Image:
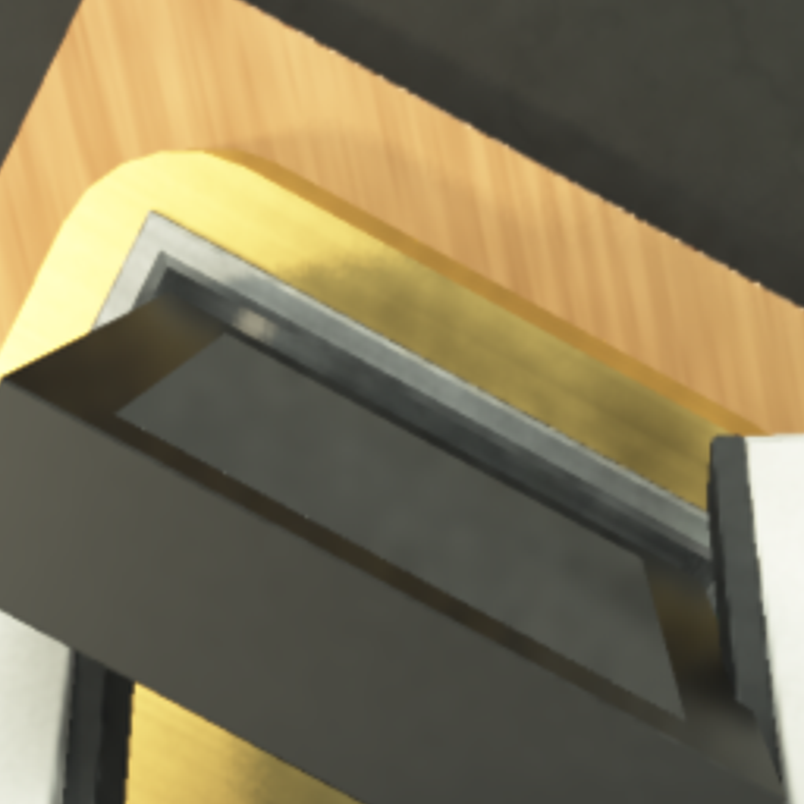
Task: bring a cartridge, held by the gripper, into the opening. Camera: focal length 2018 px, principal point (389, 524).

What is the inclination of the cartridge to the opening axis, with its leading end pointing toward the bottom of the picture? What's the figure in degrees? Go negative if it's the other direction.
0
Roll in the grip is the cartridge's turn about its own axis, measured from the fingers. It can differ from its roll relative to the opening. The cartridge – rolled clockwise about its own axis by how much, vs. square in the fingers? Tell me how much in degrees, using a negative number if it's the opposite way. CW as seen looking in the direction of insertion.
32
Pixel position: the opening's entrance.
(403, 496)
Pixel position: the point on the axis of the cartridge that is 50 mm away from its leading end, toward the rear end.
(348, 672)
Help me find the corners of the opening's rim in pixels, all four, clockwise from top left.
(165, 266), (722, 569), (633, 718), (86, 423)
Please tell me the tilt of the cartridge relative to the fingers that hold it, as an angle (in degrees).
48°
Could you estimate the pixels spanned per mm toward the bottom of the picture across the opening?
12.6
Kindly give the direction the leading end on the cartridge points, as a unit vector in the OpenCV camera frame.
[0.06, -0.20, 0.98]
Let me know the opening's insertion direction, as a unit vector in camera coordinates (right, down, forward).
[0.07, -0.20, 0.98]
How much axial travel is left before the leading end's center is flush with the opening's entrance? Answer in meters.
Can't tell exactly from nearly end-on: probably 0.0000 to 0.0090 m. A look from the side would help.
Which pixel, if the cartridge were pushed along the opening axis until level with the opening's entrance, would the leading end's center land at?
(403, 494)
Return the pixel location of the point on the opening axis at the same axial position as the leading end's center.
(401, 500)
